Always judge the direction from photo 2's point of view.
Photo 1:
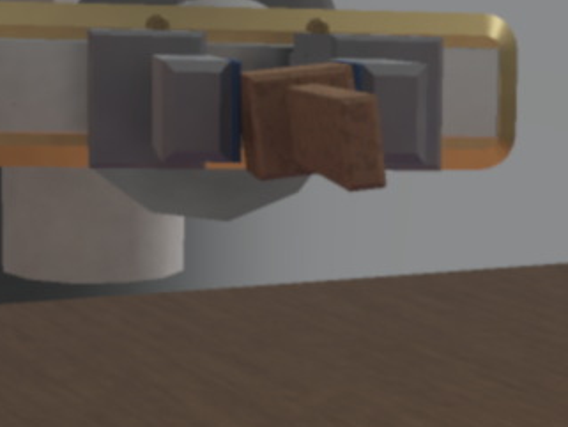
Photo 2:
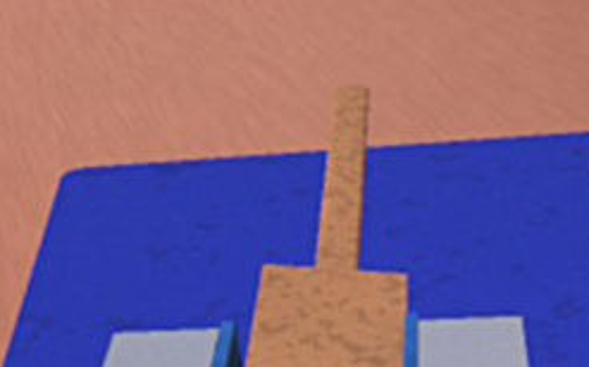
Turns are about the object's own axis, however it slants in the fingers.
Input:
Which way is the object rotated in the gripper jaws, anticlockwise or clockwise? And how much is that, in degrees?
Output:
clockwise, 7 deg

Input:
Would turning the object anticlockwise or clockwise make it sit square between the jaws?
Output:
anticlockwise
